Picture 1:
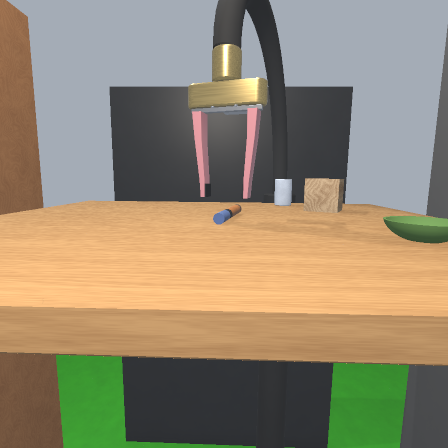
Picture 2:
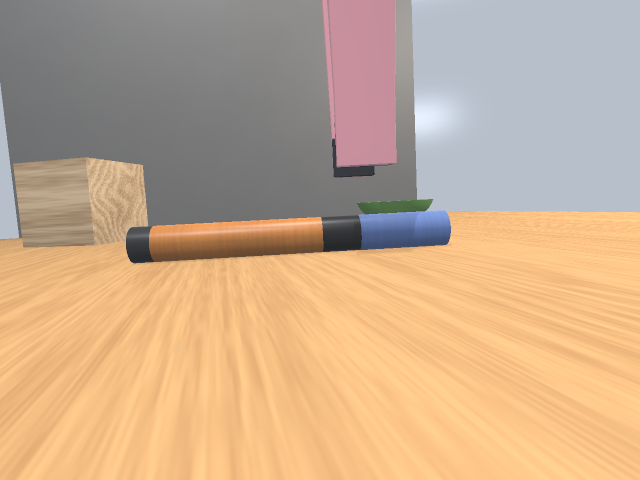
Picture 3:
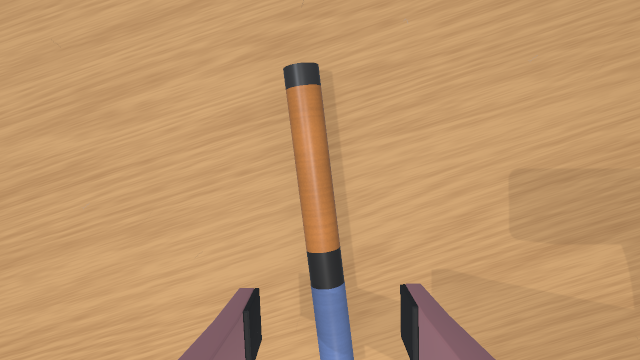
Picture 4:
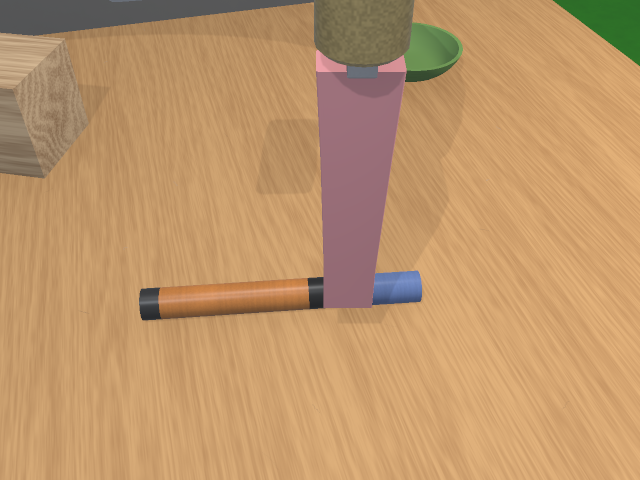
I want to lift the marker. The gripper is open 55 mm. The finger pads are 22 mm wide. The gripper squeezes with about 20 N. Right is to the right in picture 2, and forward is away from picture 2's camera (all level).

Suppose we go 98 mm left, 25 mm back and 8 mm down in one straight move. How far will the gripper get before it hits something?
All the way
